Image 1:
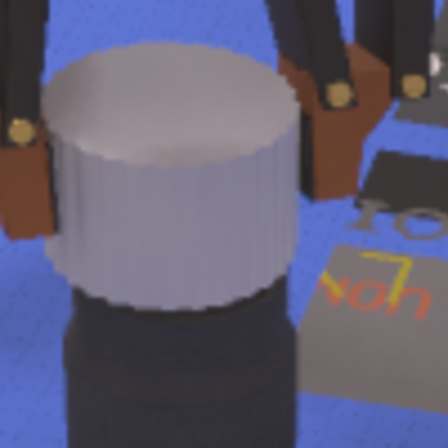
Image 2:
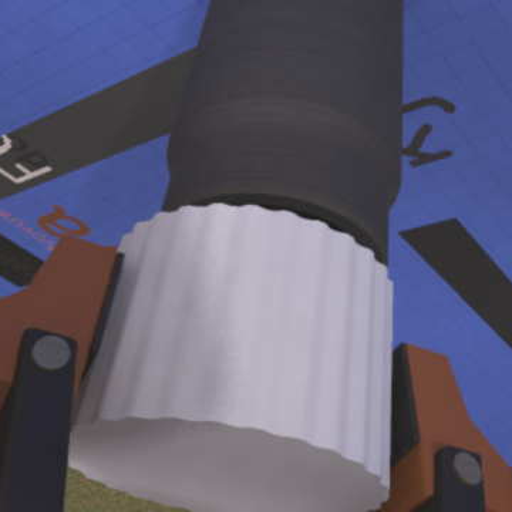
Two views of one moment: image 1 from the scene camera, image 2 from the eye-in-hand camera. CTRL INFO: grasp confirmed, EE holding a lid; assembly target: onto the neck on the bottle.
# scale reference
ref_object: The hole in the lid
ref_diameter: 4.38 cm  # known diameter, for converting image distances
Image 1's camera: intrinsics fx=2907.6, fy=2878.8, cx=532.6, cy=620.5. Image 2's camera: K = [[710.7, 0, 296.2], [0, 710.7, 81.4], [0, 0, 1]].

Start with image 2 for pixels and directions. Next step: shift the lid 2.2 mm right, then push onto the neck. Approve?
Yes. It's already straight, so go ahead.
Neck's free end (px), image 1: (180, 261)
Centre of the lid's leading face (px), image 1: (171, 243)
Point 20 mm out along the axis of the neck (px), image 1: (179, 173)
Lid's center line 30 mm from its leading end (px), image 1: (169, 109)
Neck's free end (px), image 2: (270, 258)
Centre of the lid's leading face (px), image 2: (253, 282)
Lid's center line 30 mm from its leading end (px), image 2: (223, 466)
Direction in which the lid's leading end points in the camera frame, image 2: [0.11, -0.72, 0.68]
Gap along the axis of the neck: 5.1 mm
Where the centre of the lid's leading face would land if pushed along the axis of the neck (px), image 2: (258, 257)
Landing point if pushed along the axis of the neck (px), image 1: (171, 264)
